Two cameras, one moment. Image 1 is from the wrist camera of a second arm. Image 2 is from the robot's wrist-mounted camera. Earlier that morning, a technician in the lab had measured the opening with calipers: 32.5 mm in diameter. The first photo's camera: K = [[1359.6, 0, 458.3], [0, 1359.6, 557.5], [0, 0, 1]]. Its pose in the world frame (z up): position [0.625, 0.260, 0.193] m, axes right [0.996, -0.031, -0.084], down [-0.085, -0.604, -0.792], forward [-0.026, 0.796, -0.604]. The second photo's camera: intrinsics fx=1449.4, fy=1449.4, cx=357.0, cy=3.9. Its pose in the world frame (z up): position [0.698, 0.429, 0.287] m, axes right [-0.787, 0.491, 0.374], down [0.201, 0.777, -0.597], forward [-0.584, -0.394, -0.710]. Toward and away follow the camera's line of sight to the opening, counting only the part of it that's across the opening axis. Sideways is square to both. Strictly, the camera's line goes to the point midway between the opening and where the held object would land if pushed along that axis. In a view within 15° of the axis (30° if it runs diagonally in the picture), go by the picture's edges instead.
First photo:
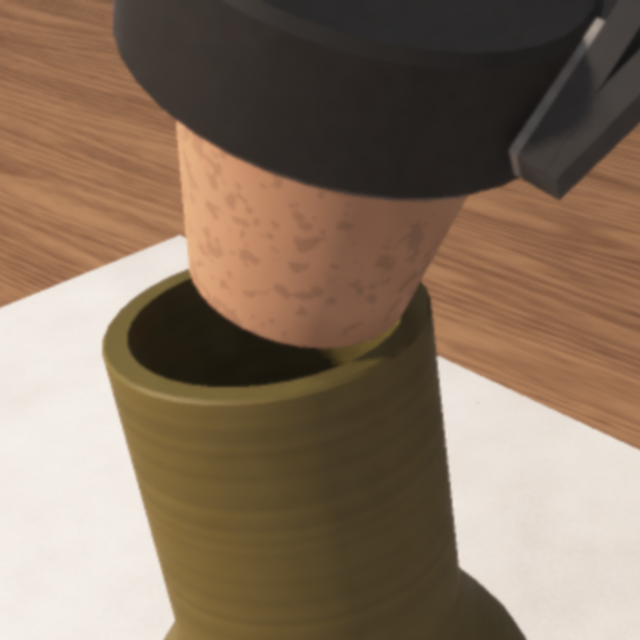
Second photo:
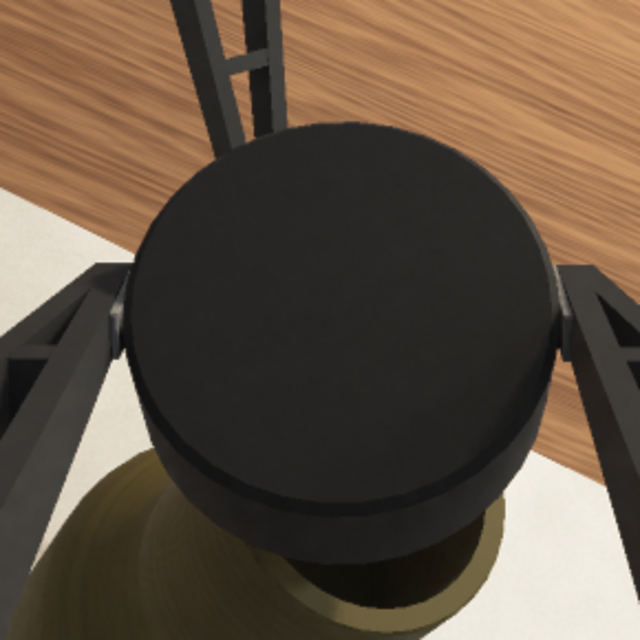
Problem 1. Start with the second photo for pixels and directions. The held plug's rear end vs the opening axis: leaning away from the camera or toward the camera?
Toward
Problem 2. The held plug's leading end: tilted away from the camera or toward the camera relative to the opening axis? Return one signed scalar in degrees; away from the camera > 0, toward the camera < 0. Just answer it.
16
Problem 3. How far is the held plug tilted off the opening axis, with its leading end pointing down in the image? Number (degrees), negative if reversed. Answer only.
16
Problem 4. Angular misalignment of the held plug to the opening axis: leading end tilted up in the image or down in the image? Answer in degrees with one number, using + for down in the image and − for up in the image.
16
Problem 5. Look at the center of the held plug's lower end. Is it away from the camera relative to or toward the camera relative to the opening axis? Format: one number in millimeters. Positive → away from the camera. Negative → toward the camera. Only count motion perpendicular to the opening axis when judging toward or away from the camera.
-4.1
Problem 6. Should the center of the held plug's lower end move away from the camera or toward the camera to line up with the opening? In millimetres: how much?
4.1 mm away
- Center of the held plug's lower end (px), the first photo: [299, 273]
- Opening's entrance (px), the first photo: [266, 316]
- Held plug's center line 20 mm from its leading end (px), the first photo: [333, 117]
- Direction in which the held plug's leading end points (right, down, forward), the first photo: [-0.25, 0.64, 0.72]
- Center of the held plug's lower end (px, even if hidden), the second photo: [347, 454]
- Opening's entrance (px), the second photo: [370, 476]
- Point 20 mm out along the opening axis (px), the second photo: [435, 413]
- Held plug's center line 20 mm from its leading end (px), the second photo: [344, 382]
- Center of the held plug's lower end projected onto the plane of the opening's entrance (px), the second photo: [328, 472]
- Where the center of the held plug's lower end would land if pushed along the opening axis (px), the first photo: [308, 322]
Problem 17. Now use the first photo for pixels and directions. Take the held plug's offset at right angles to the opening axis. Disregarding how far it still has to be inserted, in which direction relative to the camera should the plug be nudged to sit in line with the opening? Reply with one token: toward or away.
away
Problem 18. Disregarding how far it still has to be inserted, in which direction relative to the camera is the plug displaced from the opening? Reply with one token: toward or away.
toward
